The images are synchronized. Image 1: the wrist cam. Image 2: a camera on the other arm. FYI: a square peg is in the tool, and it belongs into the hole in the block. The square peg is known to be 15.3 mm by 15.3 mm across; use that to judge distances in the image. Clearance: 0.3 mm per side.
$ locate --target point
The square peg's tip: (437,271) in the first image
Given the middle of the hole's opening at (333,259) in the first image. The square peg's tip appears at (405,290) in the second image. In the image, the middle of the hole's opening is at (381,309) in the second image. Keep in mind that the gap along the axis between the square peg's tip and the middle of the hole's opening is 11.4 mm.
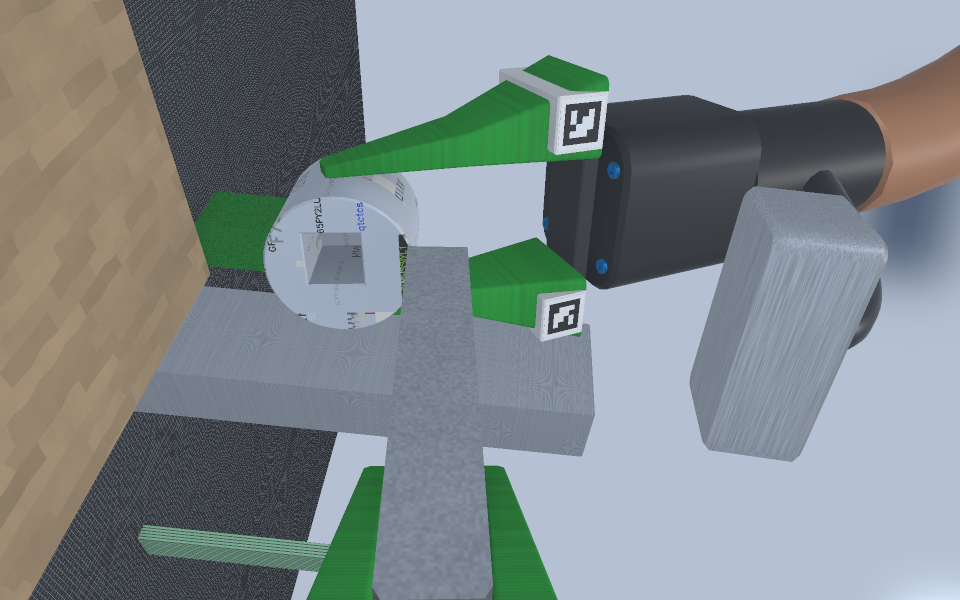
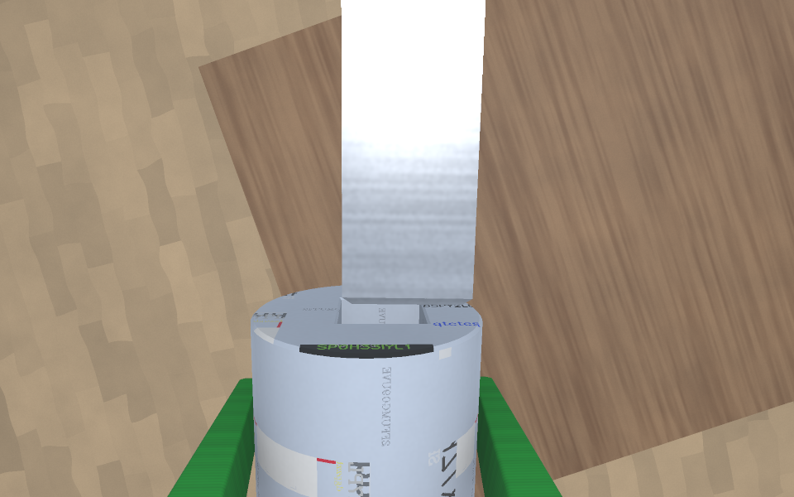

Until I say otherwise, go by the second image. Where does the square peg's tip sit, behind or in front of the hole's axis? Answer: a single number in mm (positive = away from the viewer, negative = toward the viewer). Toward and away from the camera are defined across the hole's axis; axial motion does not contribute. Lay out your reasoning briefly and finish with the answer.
The second image: tip at (405,290), hole at (381,309)
The first image: tip at (437,271), hole at (333,259)
Let g be the gap along the axis, d the offset away from the second image's camera, and s the offset to the right in the second image
s ≈ 3.6 mm
In the second image it looks 2.5 mm out along the axis: 0.96 g + 0.29 d - 0.01 s = 2.5
In the first image it looks 26.2 mm across the axis (right is positive): -0.95 d - 0.31 s = 26.2
Solving: g = 11.3 mm, d = -28.8 mm
=> -28.8

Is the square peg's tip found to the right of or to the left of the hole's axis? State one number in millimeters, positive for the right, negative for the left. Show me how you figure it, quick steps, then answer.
Tip at (405,290), hole at (381,309)
Gap along the axis ≈ 11.4 mm
Pushed straight in, it lands at (403,372)
Its miss has a component of 22.2 px to the right
Scale that way ≈ 6.19 px/mm
Offset = 22.2 / 6.19 = 3.6 mm
=> 3.6

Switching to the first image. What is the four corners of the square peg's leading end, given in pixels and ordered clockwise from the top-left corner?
(412,248), (463,249), (461,292), (412,292)

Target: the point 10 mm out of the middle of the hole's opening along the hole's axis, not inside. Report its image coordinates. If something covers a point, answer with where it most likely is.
(327,277)

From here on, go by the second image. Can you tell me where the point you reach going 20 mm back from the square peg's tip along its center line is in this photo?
(408,134)

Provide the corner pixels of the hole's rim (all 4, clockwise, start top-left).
(341,298), (419,298), (428,322), (336,323)

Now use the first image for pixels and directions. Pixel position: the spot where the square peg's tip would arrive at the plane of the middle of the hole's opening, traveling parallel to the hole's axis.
(437,251)

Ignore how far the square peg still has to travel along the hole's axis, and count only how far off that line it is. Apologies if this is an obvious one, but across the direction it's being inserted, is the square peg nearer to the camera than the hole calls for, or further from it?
nearer

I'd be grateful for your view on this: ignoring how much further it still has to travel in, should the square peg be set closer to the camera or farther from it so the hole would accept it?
farther
